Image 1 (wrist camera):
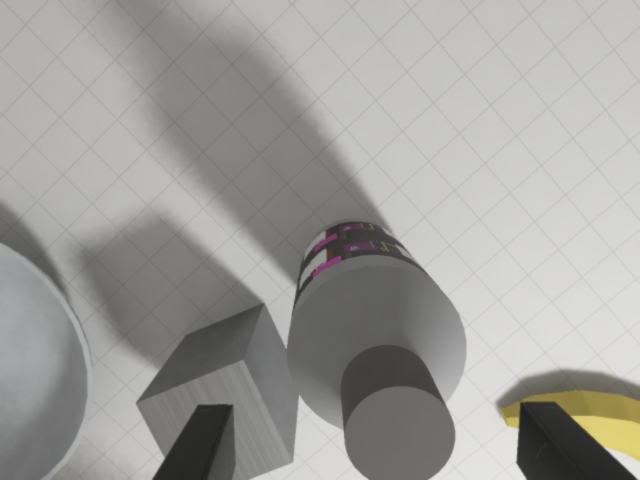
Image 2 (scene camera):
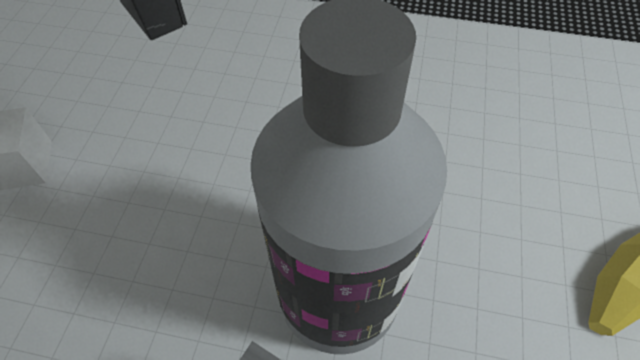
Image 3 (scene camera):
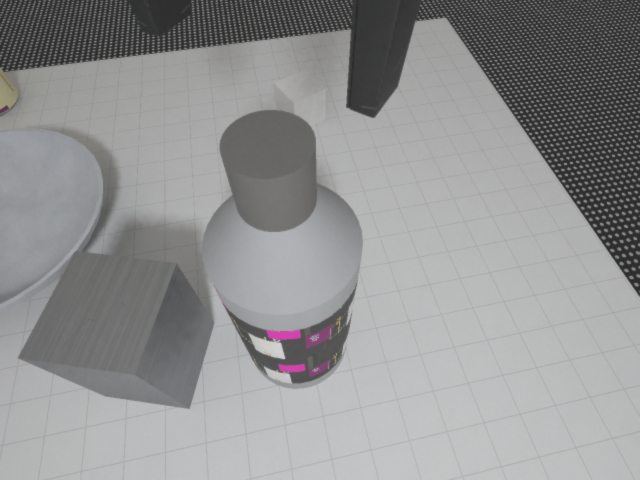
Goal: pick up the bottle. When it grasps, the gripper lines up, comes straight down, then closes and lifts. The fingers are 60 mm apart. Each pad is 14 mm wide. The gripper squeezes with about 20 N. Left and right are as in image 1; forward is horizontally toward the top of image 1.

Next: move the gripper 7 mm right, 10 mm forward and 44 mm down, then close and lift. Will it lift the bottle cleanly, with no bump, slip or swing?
No.

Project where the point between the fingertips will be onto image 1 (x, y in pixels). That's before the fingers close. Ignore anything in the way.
[383, 320]
